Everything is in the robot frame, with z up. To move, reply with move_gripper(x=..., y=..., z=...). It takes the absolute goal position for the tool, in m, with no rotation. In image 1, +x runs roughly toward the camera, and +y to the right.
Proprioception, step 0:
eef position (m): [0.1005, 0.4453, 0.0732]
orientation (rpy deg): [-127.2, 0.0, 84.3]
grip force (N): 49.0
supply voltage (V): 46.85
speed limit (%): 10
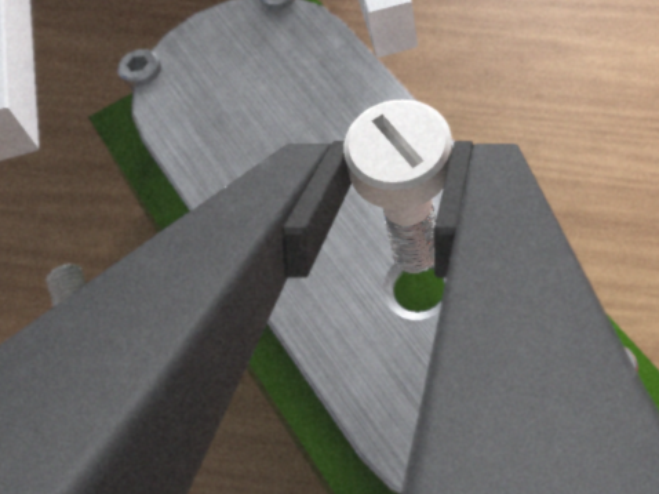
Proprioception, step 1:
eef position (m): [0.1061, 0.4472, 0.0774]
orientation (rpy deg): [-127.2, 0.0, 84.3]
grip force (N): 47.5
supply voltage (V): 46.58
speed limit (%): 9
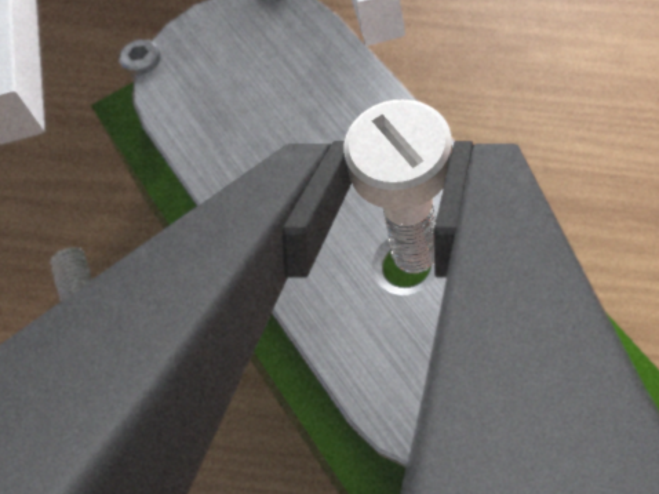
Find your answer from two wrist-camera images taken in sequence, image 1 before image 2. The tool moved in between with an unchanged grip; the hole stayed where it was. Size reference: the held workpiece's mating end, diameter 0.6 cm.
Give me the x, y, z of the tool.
[0.1061, 0.4472, 0.0774]
